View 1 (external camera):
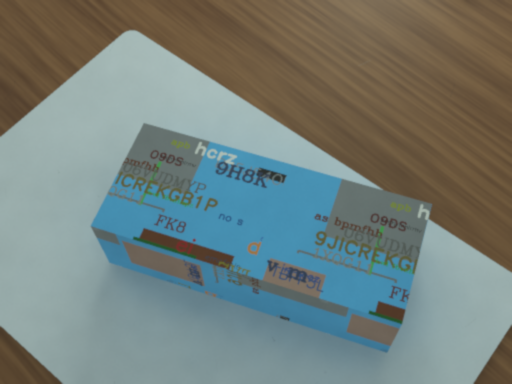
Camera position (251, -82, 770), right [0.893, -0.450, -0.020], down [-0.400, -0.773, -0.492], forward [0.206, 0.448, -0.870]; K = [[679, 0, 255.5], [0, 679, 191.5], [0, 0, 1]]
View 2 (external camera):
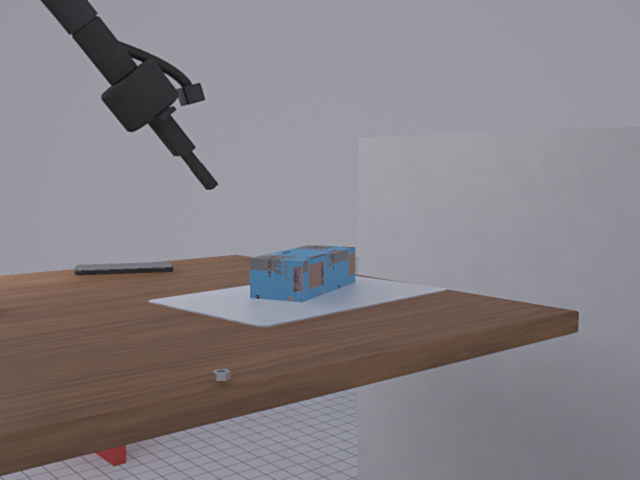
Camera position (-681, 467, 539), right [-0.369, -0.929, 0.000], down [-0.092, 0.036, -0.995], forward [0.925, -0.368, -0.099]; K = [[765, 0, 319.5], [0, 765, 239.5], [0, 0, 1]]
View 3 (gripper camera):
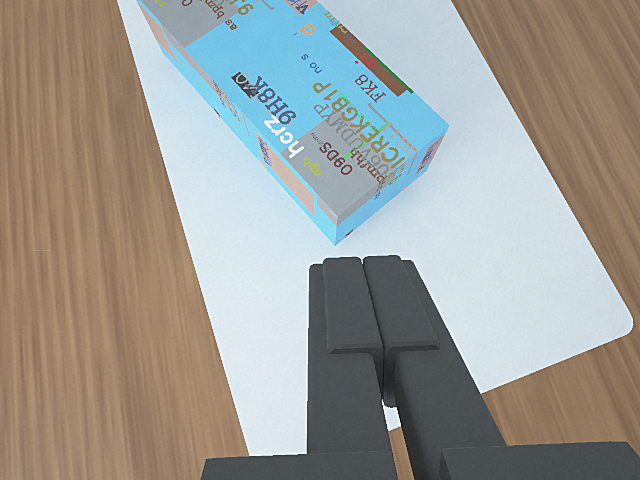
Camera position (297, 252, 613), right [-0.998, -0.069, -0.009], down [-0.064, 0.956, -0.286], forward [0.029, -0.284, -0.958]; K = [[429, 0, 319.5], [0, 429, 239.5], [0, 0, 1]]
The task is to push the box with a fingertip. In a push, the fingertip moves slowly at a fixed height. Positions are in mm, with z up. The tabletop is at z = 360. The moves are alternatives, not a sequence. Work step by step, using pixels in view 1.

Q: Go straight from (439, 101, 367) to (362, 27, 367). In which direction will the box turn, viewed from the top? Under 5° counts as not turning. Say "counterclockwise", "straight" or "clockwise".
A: Center of mass: (262, 234)
Path: (390, 166) to (349, 304)
Looking along the push, its line passes 64 mm left of the center of mass.
Pushing on the left turns it clockwise.
Answer: clockwise

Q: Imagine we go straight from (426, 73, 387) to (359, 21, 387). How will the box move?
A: Center of mass: (262, 234)
Path: (402, 190) to (353, 303)
Looking along the push, its line passes 68 mm left of the center of mass.
Pushing on the left turns it clockwise.
Answer: It slides, and turns clockwise by about 35° (seen from above).

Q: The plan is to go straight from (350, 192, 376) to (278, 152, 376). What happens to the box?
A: Center of mass: (262, 234)
Path: (218, 112) to (145, 196)
Looking along the push, its line passes 84 mm right of the center of mass.
Pushing on the right turns it counterclockwise.
Answer: It slides, and turns counterclockwise by about 20° (seen from above).
